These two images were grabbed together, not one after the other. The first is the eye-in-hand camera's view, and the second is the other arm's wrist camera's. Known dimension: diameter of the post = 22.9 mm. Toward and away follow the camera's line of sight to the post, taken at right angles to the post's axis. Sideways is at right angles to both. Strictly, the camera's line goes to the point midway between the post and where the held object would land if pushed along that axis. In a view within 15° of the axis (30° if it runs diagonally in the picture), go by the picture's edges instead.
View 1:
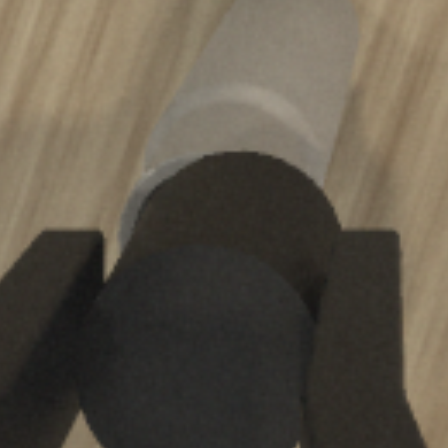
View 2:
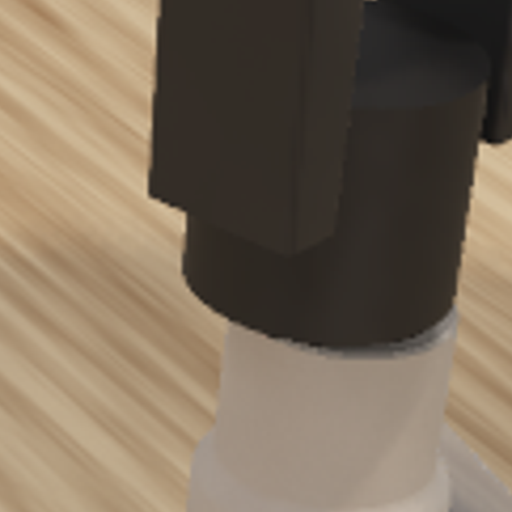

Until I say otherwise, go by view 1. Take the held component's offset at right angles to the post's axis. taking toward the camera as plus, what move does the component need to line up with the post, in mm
-2 mm
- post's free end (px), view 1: [204, 239]
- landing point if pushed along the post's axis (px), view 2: [314, 317]
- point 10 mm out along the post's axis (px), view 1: [186, 279]
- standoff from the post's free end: 4 mm
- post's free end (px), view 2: [345, 299]
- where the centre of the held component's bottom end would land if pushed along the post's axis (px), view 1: [246, 238]
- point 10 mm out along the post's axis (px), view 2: [357, 209]
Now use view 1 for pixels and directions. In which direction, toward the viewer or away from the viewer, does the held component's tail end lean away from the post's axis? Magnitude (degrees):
0°
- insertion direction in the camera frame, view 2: [-0.12, 0.89, 0.44]
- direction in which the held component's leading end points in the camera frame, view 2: [-0.12, 0.89, 0.44]
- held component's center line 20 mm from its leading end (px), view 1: [207, 344]
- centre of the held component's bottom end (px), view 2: [318, 280]
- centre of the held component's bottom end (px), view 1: [240, 254]
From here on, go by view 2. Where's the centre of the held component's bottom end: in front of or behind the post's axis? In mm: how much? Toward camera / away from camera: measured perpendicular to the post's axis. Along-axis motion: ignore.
in front, 5 mm
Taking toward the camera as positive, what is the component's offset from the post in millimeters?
5 mm
